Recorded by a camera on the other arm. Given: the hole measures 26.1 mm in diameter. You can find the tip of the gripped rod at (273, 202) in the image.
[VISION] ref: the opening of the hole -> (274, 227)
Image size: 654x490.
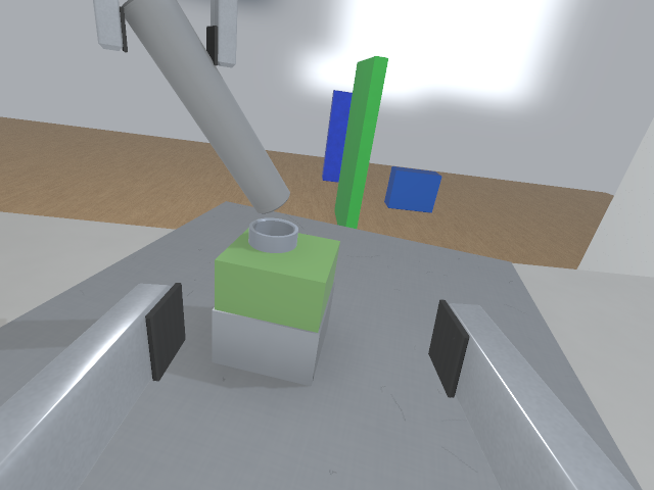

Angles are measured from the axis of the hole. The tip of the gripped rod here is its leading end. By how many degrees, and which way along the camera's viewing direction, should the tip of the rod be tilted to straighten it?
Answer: 10° toward the camera

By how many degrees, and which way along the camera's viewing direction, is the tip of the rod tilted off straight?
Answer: 10° away from the camera
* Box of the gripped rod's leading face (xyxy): [259, 192, 289, 213]
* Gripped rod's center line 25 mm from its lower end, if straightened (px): (276, 162)
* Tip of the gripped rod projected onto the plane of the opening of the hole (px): (272, 226)
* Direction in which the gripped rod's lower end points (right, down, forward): [0.42, 0.72, 0.55]

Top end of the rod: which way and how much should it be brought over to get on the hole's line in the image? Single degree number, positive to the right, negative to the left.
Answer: 33°

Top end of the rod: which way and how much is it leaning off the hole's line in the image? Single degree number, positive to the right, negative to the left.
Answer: -33°
